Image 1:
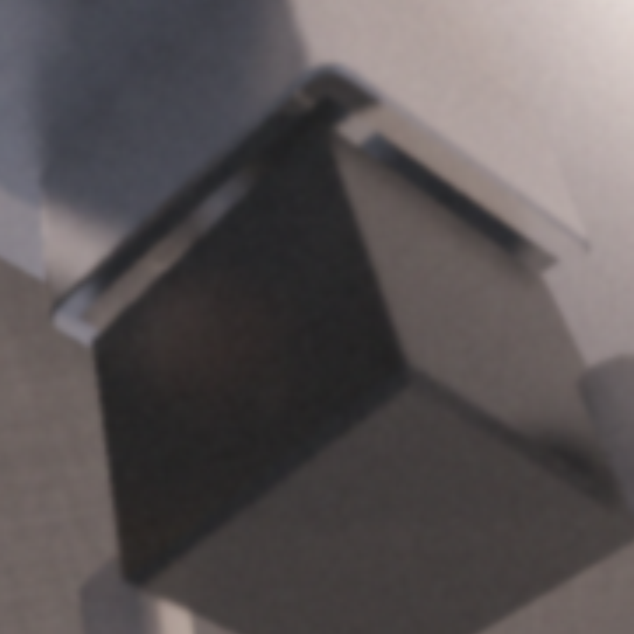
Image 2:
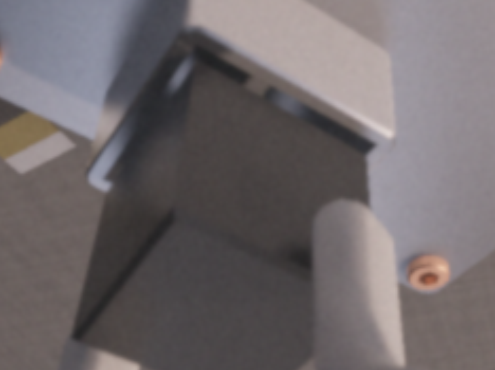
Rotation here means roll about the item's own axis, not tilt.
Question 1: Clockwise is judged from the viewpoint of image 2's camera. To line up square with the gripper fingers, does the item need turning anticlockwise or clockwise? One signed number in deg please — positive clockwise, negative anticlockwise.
21.3
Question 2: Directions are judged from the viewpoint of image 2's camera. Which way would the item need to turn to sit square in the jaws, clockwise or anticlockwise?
Clockwise
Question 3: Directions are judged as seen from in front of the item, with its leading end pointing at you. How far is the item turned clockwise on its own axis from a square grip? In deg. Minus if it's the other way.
21.3
